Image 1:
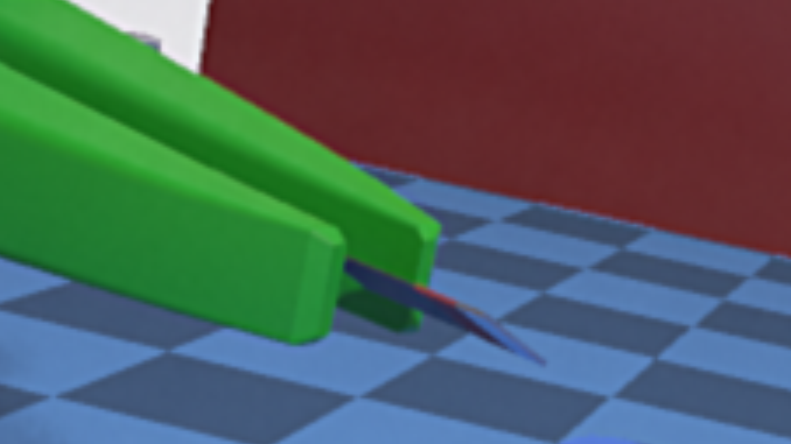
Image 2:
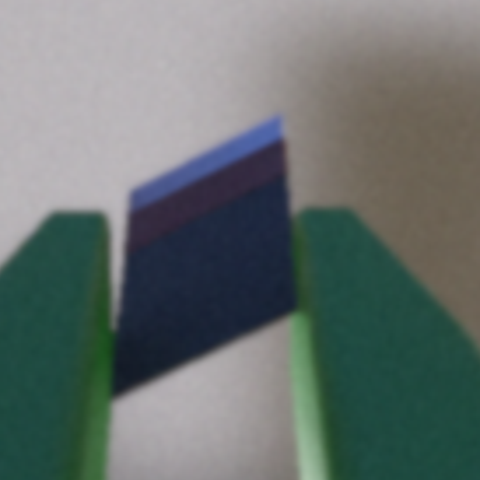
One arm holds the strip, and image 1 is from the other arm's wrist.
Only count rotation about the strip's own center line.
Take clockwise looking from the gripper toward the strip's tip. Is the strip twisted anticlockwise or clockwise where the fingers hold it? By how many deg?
anticlockwise, 29.2°
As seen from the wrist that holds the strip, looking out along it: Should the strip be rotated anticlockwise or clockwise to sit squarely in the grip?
clockwise
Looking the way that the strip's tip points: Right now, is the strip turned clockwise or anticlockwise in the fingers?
anticlockwise
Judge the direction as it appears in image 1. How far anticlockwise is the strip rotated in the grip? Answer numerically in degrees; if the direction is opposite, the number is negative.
-29.2
